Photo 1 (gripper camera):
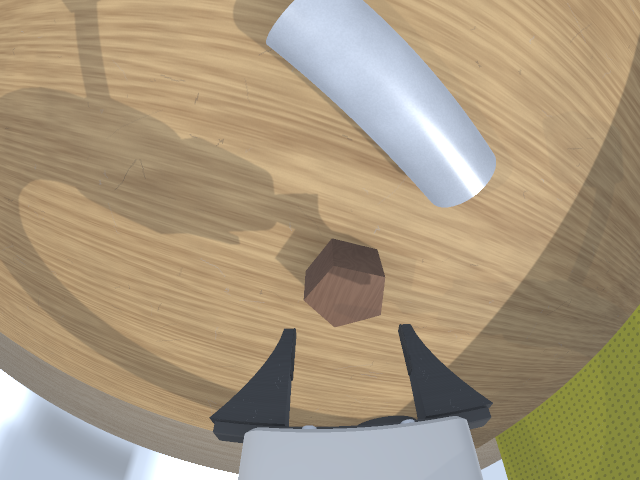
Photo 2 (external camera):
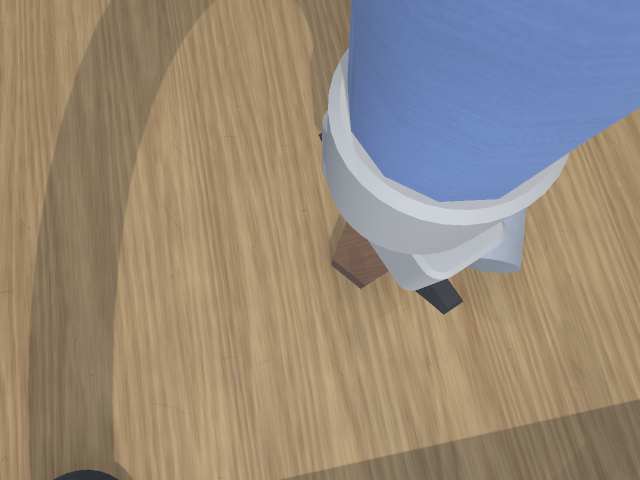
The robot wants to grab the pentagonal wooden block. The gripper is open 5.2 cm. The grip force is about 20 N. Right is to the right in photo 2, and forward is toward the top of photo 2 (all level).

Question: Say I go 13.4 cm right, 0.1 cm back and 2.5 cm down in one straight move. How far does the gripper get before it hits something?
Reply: About 9.7 cm
